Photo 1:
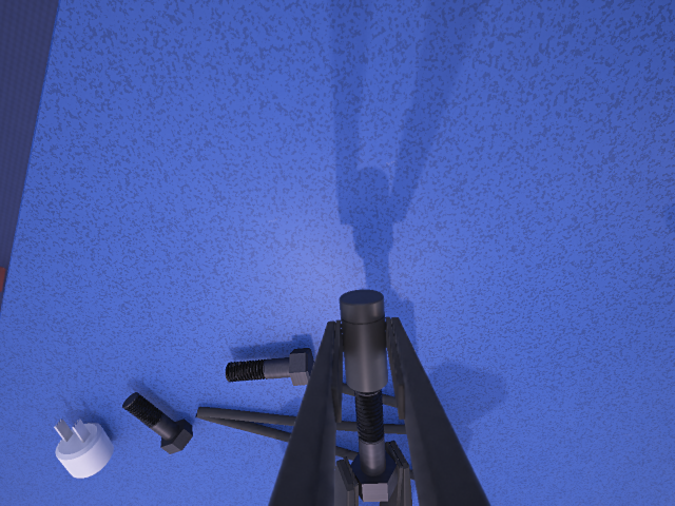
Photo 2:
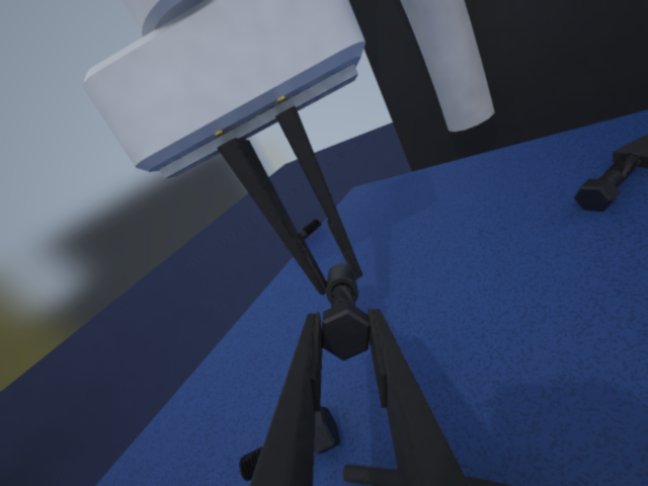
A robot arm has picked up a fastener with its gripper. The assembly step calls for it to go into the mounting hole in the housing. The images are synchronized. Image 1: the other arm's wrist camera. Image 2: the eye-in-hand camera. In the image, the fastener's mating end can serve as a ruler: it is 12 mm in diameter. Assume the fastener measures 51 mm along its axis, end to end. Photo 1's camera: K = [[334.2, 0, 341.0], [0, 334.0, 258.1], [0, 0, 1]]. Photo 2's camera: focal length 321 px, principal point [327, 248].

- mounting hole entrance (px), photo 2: [342, 293]
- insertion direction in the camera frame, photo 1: [-0.08, -0.97, -0.23]
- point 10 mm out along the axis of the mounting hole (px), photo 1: [368, 400]
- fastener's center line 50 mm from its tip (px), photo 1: [374, 482]
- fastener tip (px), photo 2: [342, 294]
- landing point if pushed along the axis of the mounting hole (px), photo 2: [342, 293]
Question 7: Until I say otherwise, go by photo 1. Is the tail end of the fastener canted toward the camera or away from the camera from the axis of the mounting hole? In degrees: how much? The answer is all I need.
0°
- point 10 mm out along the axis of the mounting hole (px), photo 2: [342, 299]
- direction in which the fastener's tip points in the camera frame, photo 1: [-0.08, -0.97, -0.23]
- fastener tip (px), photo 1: [367, 385]
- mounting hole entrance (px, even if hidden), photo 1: [367, 380]
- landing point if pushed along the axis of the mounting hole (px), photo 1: [367, 380]
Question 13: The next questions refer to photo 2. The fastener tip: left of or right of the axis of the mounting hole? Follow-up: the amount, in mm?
0.0 mm
